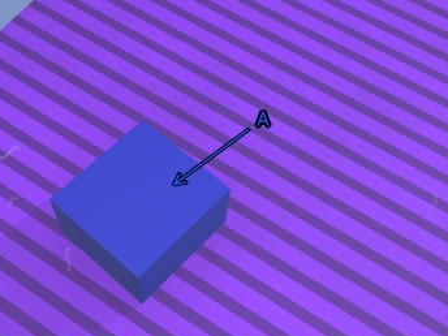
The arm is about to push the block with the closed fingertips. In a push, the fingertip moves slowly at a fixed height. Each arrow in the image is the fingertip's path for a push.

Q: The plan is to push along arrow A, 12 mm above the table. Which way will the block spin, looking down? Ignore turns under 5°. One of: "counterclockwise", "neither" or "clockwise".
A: neither
